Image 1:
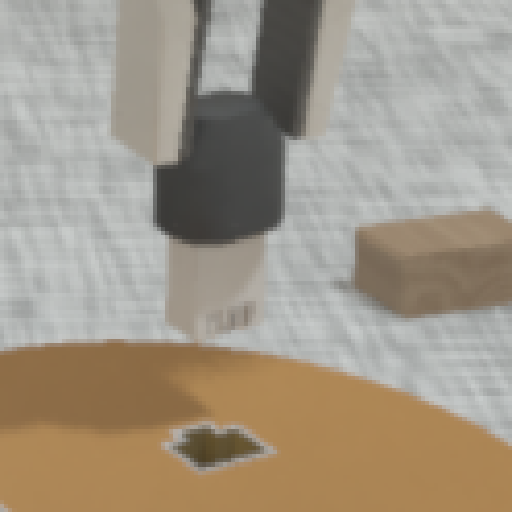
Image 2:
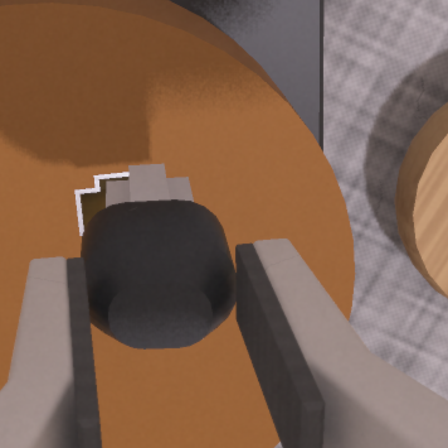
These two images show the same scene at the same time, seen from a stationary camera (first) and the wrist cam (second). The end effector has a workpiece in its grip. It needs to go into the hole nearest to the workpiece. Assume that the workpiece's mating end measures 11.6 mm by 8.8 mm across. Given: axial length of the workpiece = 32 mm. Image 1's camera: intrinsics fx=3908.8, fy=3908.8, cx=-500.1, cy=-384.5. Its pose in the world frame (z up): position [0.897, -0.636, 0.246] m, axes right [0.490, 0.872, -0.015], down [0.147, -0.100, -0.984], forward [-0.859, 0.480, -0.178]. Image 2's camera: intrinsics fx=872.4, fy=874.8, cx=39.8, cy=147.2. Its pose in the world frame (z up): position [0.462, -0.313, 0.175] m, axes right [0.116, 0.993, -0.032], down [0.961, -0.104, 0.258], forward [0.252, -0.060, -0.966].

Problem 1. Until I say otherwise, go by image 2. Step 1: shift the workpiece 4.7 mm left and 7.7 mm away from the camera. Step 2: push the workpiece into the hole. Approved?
No. Tilt the workpiece's rear end 3° right and 4° away from the camera, pivoting on its tip. Then make that move, and slide it straight in.
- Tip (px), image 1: [215, 324]
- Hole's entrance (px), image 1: [218, 448]
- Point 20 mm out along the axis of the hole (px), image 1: [234, 314]
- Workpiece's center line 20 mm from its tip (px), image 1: [218, 188]
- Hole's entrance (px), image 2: [118, 209]
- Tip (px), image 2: [148, 199]
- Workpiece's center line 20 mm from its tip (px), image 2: [154, 264]
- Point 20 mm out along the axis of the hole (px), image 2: [127, 273]
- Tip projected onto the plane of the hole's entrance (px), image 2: [139, 161]
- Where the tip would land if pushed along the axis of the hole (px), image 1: [204, 416]
